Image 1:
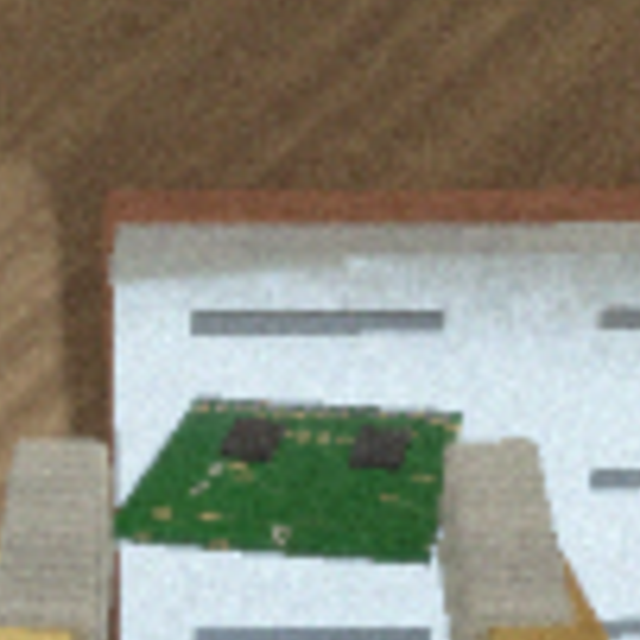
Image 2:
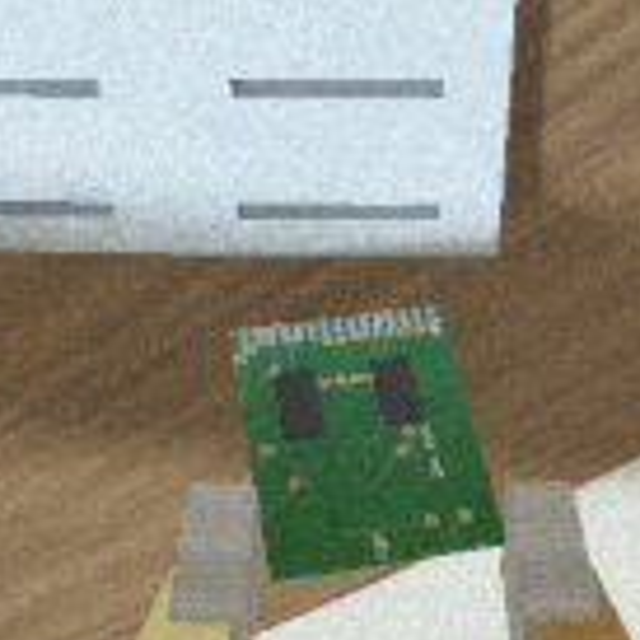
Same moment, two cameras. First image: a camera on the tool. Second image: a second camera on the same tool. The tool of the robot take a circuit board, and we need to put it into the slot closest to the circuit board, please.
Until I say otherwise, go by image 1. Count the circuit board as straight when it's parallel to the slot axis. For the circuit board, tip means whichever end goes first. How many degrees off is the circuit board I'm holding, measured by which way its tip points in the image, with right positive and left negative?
10°
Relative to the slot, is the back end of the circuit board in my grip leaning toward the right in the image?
No
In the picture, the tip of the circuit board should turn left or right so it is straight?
left
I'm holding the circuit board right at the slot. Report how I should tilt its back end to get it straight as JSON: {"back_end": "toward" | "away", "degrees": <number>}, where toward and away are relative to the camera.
{"back_end": "away", "degrees": 7}
